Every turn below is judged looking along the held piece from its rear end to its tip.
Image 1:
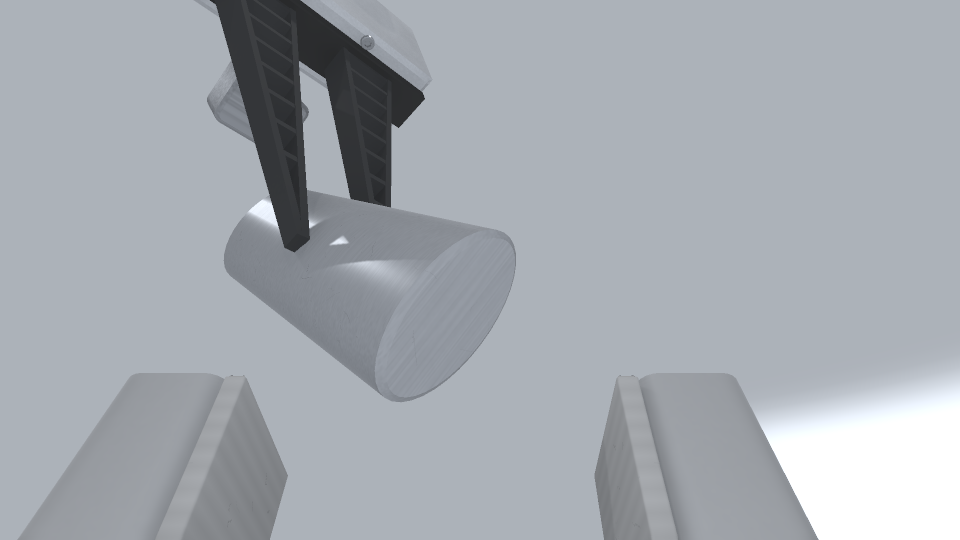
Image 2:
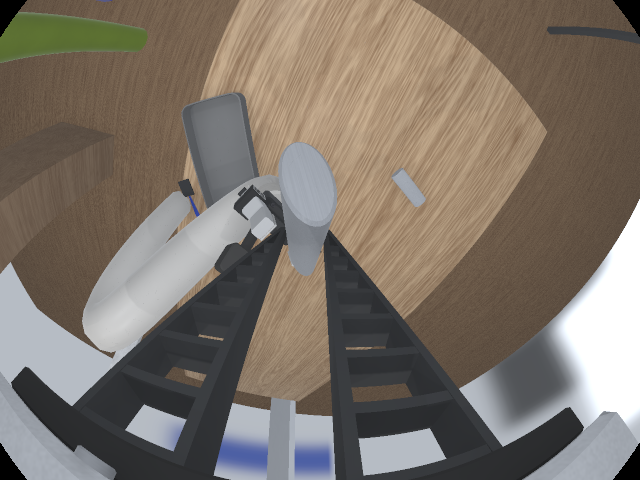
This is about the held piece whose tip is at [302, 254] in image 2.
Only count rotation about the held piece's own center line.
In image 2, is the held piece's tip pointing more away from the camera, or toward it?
Away
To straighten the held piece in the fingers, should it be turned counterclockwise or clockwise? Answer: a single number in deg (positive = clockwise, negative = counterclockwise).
17
